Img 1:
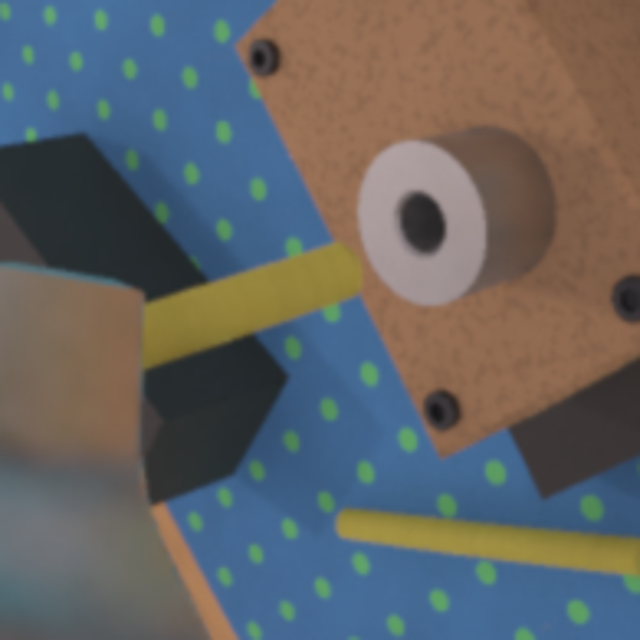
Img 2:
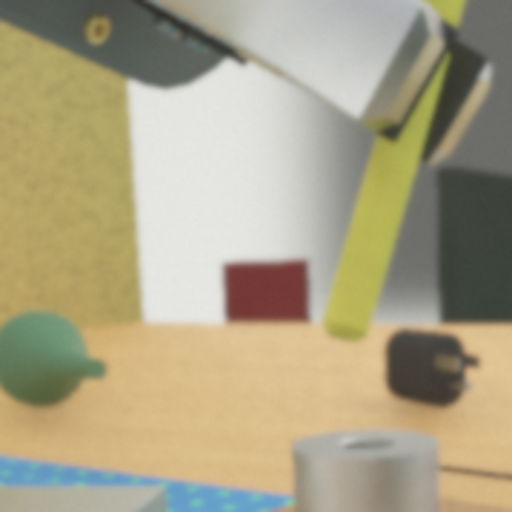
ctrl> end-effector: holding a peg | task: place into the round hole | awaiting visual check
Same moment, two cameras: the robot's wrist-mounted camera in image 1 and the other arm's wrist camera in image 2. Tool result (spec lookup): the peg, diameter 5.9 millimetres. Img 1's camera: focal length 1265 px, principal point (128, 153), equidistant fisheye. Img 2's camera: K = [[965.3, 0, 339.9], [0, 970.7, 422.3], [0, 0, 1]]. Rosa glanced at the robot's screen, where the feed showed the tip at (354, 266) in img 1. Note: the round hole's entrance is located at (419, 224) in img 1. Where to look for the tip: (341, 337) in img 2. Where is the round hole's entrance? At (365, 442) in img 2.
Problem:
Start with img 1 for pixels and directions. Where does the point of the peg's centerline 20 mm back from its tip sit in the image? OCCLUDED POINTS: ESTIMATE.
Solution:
(170, 328)

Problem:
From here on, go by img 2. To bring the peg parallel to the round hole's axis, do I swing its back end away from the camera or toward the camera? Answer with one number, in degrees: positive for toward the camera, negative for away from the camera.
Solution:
17

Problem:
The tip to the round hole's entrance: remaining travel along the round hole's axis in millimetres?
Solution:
13 mm

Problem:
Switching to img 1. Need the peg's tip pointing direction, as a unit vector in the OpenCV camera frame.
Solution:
[0.94, -0.27, 0.22]

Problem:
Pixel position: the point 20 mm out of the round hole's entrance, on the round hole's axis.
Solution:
(289, 260)

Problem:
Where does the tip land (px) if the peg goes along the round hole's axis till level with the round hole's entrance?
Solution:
(434, 242)

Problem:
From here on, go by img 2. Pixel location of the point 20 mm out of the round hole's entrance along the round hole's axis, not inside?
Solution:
(360, 278)

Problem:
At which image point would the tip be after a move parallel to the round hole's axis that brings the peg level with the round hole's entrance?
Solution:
(344, 441)

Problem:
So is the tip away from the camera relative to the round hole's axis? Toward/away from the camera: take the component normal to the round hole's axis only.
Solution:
Yes

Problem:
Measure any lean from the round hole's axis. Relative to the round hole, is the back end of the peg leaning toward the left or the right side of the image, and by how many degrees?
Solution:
Toward the right side, 18 degrees

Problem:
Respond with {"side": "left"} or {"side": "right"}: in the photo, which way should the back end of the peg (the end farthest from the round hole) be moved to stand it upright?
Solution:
{"side": "left"}
